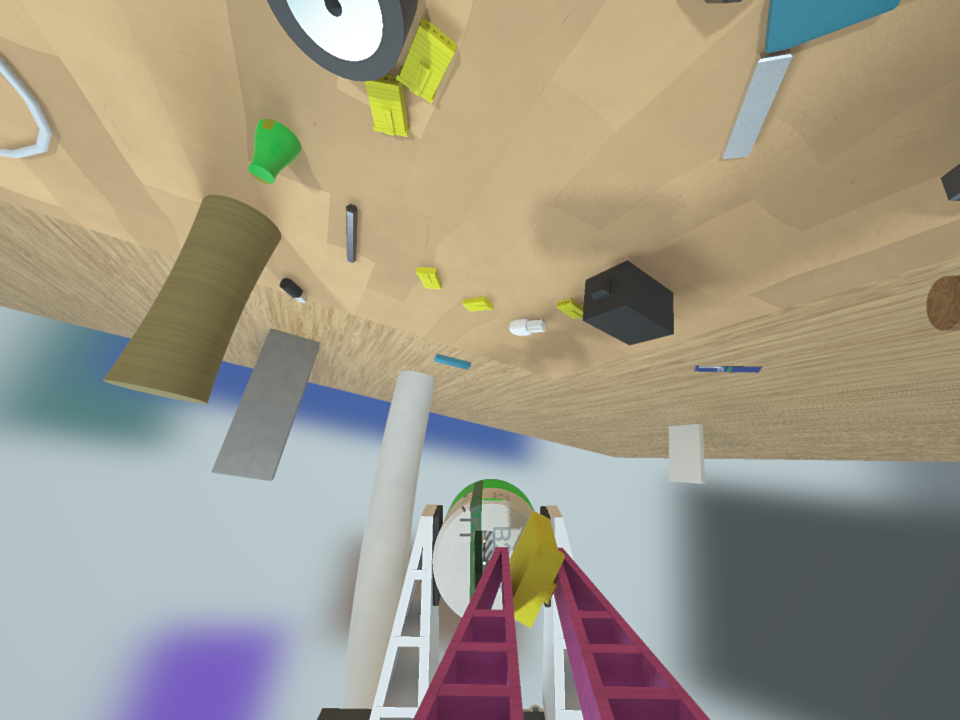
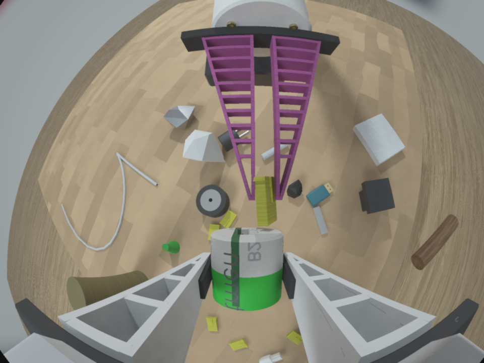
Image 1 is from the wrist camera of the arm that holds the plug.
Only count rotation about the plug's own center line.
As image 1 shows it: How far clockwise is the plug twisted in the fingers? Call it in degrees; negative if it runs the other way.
27
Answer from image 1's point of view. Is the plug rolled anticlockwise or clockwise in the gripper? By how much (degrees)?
Clockwise, 27 degrees
